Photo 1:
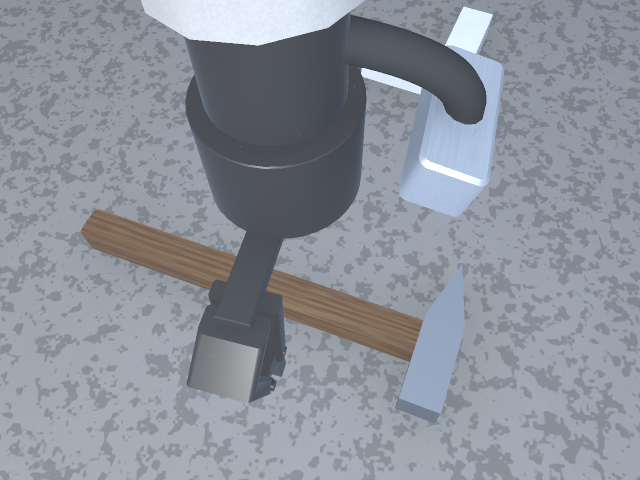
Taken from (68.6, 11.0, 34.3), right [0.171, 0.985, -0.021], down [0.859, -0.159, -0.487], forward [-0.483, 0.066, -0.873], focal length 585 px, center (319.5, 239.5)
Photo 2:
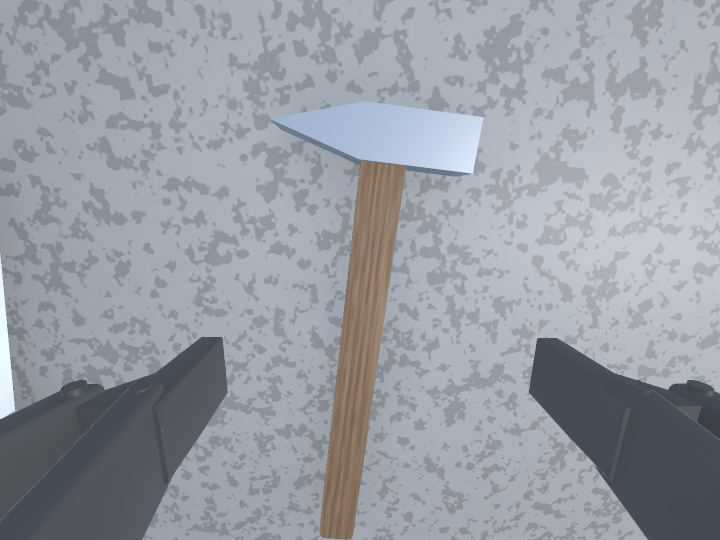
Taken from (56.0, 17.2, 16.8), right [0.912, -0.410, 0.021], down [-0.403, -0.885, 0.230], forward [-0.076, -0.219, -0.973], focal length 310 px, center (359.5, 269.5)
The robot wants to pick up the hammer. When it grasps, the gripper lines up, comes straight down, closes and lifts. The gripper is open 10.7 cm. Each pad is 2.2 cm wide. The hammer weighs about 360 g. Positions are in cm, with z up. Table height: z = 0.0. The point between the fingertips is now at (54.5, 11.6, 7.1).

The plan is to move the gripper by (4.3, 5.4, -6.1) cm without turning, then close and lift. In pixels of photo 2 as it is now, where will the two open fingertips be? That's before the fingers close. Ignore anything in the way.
(297, 174) and (515, 177)

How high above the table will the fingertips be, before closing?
1.0 cm

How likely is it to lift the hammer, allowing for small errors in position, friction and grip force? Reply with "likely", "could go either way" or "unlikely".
likely

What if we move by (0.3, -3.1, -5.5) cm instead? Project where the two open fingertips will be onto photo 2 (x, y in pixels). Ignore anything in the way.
(300, 356) and (497, 356)

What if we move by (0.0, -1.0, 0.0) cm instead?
(239, 389) and (540, 389)

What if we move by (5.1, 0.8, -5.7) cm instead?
(351, 254) and (560, 256)

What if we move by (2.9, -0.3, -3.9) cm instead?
(318, 302) and (547, 304)

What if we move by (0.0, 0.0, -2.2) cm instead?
(246, 337) and (503, 338)

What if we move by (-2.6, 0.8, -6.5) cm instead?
(223, 309) and (417, 310)

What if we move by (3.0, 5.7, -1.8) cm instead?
(239, 174) and (538, 179)
